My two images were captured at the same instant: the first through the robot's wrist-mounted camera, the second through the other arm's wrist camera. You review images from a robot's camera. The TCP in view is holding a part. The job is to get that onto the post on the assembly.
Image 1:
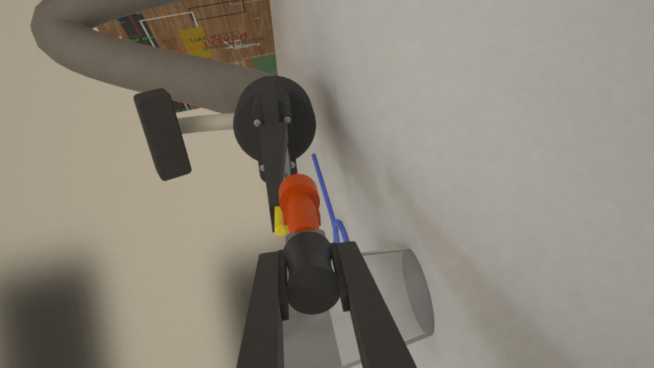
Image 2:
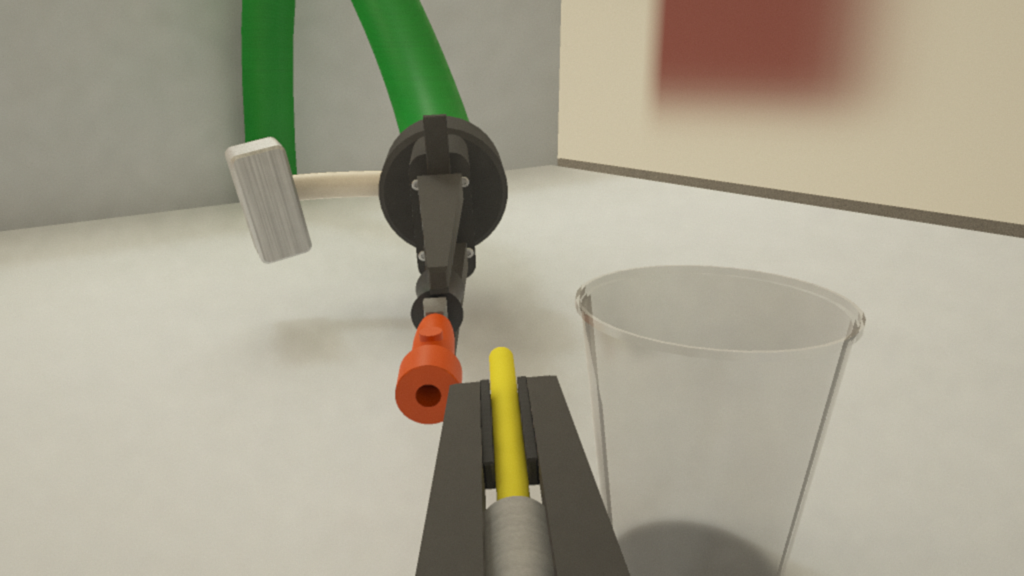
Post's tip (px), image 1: [281, 232]
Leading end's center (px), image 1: [298, 191]
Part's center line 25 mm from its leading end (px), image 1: [301, 215]
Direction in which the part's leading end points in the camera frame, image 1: [-0.11, -0.38, 0.92]
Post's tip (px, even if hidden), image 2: [501, 356]
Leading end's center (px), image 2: [428, 395]
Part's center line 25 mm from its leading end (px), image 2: [432, 354]
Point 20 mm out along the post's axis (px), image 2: [498, 324]
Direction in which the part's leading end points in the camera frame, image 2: [0.05, 0.35, -0.94]
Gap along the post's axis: 0.0 cm
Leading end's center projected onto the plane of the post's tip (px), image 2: [428, 396]
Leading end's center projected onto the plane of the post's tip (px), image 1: [298, 191]
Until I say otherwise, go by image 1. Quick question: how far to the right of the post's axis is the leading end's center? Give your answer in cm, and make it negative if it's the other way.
0.9
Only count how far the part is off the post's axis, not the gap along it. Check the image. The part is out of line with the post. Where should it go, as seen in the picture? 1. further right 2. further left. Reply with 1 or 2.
2
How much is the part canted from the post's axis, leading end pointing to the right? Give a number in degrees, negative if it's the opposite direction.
-1
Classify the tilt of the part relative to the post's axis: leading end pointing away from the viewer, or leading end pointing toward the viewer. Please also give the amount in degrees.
0°
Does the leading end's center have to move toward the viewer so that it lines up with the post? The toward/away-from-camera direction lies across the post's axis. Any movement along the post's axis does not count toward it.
No
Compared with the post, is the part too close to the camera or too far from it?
Too close
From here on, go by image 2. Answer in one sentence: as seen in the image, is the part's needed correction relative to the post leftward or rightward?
Its needed correction is rightward.
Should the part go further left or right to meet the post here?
right
